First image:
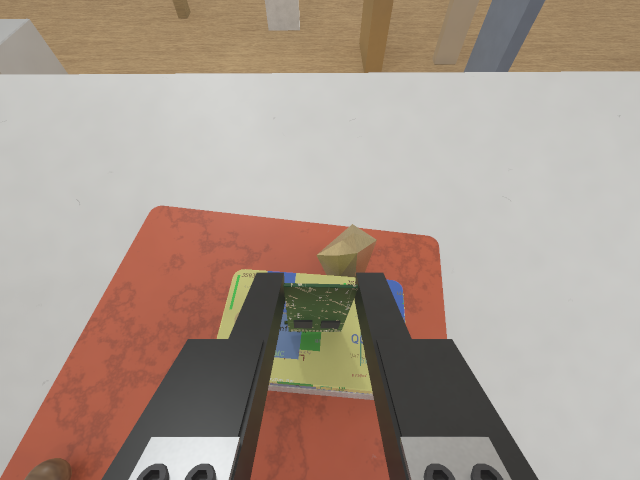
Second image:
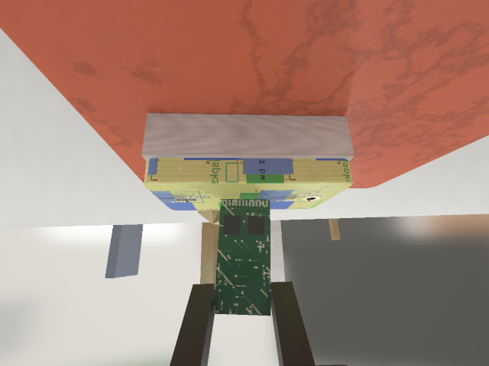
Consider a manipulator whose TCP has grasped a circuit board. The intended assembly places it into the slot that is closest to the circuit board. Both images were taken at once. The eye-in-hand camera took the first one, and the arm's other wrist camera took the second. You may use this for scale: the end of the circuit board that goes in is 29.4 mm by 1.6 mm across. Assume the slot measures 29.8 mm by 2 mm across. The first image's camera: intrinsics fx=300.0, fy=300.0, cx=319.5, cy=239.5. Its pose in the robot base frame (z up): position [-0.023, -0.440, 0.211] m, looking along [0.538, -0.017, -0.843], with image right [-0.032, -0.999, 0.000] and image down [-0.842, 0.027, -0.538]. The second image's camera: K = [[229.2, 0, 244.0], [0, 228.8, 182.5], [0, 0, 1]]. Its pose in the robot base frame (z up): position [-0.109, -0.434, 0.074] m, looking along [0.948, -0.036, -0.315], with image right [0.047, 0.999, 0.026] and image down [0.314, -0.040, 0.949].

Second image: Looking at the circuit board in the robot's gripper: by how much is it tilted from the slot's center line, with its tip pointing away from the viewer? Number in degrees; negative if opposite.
0

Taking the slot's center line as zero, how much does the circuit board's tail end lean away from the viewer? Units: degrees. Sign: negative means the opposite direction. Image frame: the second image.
0

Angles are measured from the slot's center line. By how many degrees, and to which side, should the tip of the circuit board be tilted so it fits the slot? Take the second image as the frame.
3° to the left

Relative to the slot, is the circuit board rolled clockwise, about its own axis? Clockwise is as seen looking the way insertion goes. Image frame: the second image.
no

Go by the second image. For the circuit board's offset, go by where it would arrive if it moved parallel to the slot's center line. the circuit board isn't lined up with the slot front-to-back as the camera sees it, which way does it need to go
back, away from the camera

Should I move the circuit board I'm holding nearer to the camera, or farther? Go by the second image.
I should move it farther.
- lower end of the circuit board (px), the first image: (314, 330)
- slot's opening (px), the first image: (310, 324)
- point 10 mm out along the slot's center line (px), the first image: (309, 319)
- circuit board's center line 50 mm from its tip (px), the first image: (319, 296)
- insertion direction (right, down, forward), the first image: [0.00, 0.54, 0.84]
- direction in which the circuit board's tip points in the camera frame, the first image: [-0.05, 0.54, 0.84]
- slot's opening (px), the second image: (249, 199)
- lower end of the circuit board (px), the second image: (245, 199)
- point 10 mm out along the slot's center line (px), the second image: (250, 215)
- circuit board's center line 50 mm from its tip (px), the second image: (242, 291)
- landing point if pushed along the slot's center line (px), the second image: (245, 197)
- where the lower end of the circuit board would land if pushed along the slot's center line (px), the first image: (314, 331)

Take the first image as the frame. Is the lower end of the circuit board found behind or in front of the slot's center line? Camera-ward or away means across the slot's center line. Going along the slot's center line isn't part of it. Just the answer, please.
in front

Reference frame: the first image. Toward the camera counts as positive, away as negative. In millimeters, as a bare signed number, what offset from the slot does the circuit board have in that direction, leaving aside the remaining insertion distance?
4

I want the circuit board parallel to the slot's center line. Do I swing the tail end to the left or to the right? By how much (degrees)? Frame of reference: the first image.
left, 3°

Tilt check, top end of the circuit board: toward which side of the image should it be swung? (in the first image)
Left

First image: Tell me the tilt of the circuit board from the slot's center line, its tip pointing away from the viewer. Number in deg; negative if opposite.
0

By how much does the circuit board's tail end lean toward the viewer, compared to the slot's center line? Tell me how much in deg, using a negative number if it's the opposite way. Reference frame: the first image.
0
